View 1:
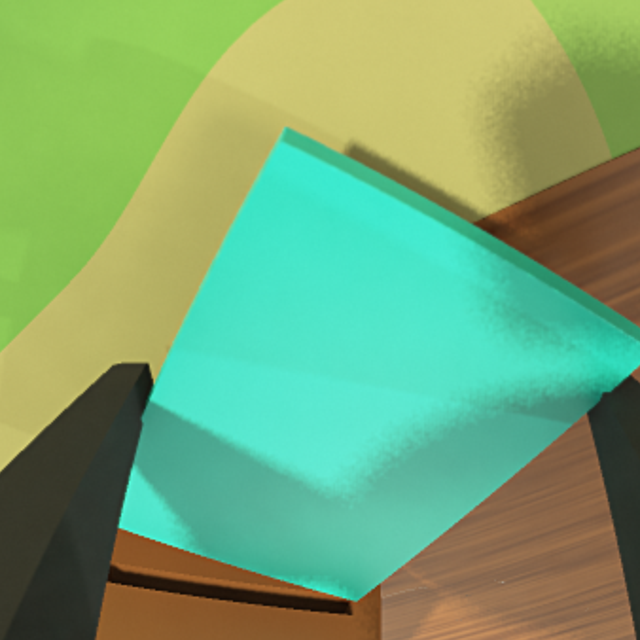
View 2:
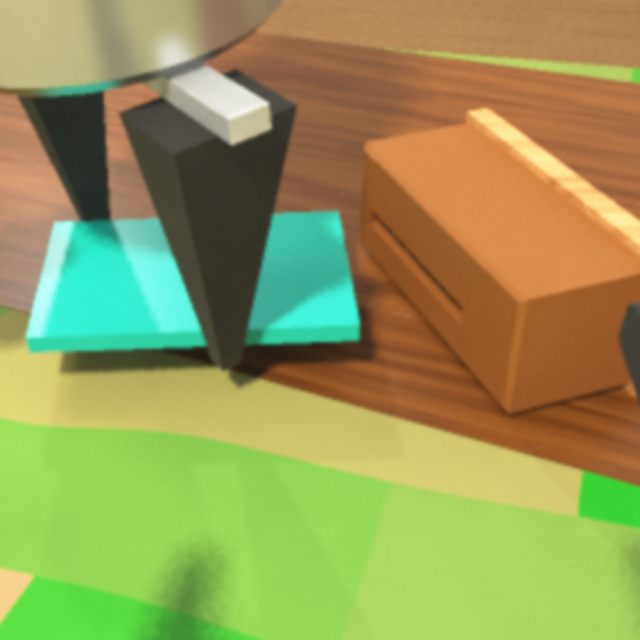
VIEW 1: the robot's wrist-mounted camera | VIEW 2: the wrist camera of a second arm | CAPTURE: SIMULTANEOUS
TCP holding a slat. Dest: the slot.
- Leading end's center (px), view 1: [234, 555]
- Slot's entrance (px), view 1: [229, 590]
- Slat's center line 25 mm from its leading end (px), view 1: [286, 492]
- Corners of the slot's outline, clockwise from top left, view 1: [109, 562], [352, 595], [352, 615], [105, 581]
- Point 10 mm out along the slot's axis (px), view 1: [232, 569]
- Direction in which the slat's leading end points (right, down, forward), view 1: [-0.51, 0.59, 0.62]
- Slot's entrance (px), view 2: [411, 261]
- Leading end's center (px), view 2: [348, 270]
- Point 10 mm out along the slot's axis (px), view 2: [377, 268]
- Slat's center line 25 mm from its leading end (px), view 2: [254, 274]
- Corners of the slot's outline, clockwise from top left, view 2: [369, 207], [462, 307], [460, 324], [369, 222]
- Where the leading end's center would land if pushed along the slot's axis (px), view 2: [411, 257]
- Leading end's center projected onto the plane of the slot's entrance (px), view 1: [229, 596]
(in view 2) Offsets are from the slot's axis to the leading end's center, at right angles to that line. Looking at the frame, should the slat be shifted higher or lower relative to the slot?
Lower
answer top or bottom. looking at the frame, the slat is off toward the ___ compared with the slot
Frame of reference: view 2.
top
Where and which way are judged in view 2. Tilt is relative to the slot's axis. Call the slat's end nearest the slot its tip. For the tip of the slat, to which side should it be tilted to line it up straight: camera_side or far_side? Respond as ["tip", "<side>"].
["tip", "far_side"]
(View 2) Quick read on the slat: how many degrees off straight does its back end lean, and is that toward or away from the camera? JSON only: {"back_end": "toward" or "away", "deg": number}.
{"back_end": "away", "deg": 14}
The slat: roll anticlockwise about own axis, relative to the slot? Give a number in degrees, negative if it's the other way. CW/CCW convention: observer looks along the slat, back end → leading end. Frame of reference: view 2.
-1
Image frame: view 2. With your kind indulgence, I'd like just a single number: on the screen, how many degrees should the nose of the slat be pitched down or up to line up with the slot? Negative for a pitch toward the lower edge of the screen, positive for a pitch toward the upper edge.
+10°
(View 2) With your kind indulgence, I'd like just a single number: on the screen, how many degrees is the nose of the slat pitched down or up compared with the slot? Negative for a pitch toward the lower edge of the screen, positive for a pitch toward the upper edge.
-10°
